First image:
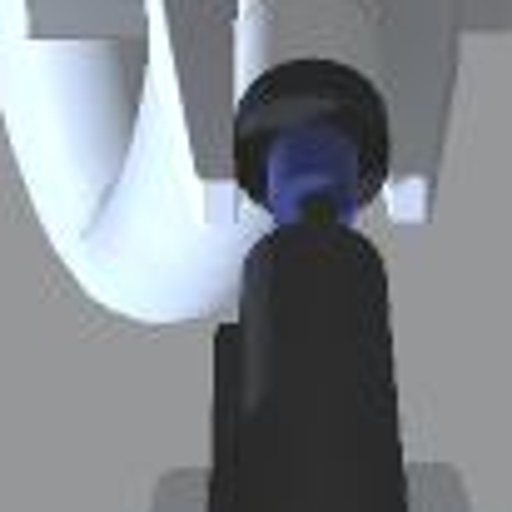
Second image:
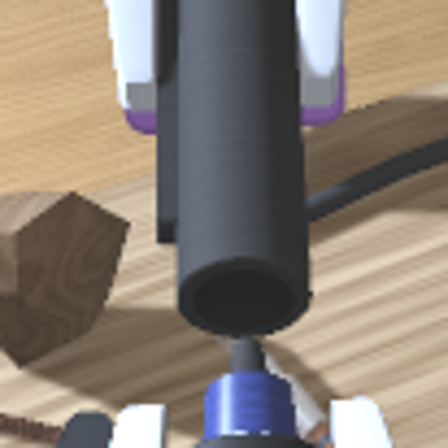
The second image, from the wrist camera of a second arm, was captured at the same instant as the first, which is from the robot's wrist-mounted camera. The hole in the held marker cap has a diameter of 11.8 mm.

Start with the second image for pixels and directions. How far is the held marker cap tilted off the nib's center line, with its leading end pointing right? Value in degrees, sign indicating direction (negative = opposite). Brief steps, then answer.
Leading end at [243, 300]
30 mm back along its center line: [238, 108]
If it were straight, that would be at [238, 108]
The difference has a component of 0.2 px right
At about 7.95 px/mm, that's 0.2 / 7.95 = 0.0 mm
Its back end leans asin(0.0 / 30) = 0° that way
So: 0
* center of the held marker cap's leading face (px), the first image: [313, 277]
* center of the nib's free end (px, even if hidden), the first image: [315, 244]
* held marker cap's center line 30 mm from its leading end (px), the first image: [319, 467]
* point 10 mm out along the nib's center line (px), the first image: [317, 299]
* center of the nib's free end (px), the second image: [247, 345]
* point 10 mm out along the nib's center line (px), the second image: [245, 274]
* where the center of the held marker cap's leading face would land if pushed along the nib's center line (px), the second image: [245, 345]
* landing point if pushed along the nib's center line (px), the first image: [312, 244]
